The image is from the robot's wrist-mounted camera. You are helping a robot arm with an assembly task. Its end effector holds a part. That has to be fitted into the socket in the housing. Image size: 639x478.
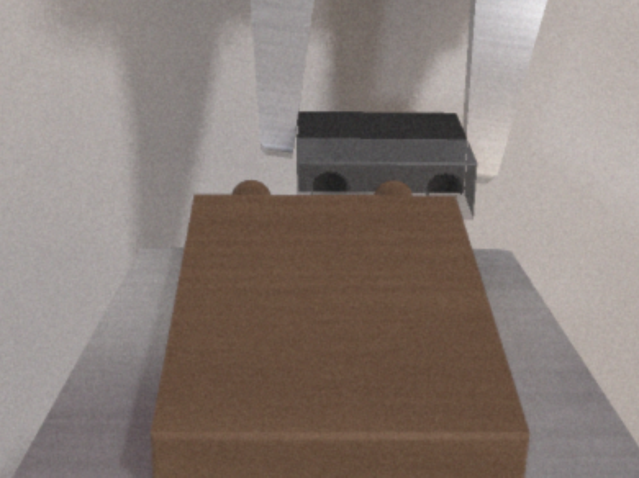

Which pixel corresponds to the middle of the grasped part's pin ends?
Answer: [322, 195]
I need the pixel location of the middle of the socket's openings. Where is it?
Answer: [386, 191]
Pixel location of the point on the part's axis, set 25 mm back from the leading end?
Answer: [328, 302]
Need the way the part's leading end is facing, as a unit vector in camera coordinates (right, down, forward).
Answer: [-0.02, -0.32, 0.95]
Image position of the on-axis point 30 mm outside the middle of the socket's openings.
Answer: [405, 285]
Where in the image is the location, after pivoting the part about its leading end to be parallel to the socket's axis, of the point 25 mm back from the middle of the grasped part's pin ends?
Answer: [327, 292]
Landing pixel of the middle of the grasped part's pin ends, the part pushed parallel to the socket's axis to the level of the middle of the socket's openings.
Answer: [317, 119]
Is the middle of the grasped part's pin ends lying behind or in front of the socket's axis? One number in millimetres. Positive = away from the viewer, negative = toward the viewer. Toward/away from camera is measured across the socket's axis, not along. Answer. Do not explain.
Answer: -16
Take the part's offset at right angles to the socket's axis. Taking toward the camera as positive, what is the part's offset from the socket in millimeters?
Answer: 16 mm
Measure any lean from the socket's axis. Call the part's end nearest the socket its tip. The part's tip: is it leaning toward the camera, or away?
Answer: toward
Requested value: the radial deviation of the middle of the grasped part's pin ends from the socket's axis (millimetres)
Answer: 19
